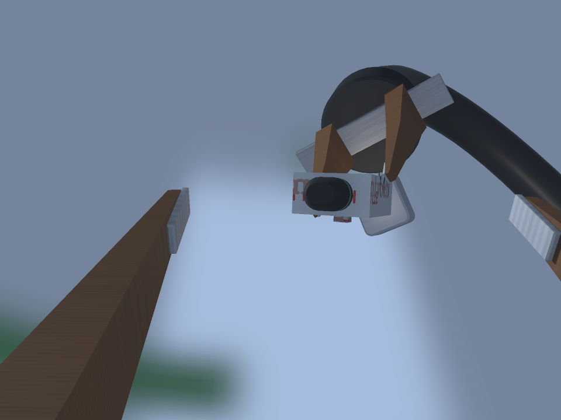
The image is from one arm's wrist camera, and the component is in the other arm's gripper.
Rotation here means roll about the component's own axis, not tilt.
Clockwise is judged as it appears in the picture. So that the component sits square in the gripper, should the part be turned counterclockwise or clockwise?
Counterclockwise

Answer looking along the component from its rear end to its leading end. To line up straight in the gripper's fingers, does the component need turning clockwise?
Yes

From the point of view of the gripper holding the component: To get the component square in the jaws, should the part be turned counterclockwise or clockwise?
Clockwise

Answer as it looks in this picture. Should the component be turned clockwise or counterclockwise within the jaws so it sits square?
Counterclockwise
